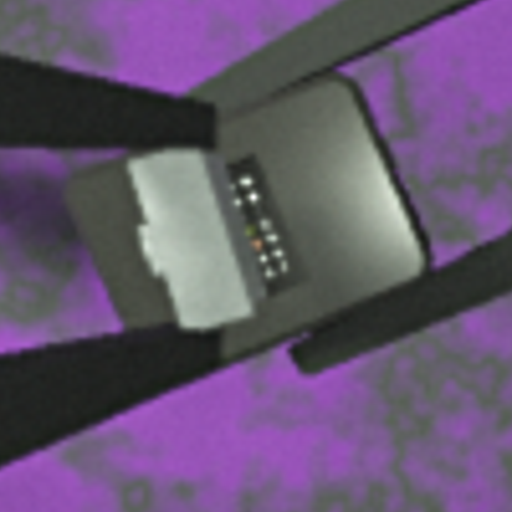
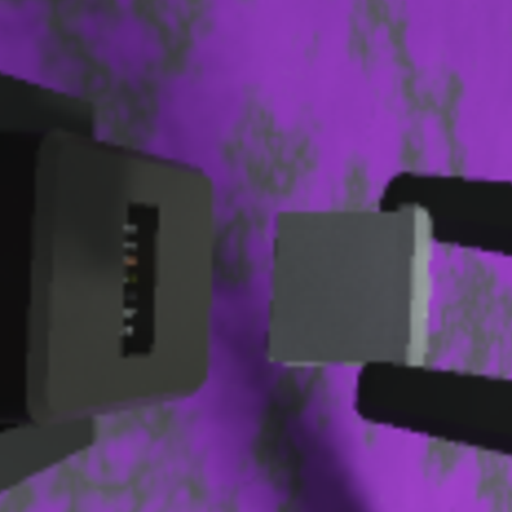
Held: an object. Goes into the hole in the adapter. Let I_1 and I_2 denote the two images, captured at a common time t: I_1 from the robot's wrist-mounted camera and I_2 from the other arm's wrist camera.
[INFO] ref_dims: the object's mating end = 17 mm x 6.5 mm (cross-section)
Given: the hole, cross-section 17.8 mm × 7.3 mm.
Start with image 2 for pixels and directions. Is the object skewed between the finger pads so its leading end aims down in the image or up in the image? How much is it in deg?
up, 1°
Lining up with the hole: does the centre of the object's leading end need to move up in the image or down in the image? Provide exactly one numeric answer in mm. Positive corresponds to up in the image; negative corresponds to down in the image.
0.8
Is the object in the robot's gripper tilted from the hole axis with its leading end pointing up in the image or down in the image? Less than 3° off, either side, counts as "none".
none
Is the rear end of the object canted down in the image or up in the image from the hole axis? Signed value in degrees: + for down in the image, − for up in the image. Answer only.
0
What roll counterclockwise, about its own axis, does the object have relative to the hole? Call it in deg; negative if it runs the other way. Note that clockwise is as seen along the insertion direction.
-6
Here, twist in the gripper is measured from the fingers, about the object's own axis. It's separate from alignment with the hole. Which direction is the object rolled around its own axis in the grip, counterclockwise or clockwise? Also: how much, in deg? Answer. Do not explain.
counterclockwise, 16°
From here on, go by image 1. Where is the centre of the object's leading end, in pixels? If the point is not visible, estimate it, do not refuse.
(217, 233)
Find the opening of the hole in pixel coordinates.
(256, 228)
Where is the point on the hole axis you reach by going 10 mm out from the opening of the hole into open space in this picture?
(245, 230)
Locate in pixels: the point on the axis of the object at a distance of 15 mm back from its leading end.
(193, 238)
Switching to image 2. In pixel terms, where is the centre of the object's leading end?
(281, 288)
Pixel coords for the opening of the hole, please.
(140, 279)
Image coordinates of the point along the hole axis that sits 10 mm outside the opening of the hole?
(220, 280)
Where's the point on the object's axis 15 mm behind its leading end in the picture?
(406, 290)
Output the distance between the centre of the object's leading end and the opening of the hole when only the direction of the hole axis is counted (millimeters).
16.6 mm
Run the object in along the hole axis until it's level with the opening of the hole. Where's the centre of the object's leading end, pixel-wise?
(149, 285)
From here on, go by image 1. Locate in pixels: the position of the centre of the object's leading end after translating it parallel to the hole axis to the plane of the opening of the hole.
(238, 229)
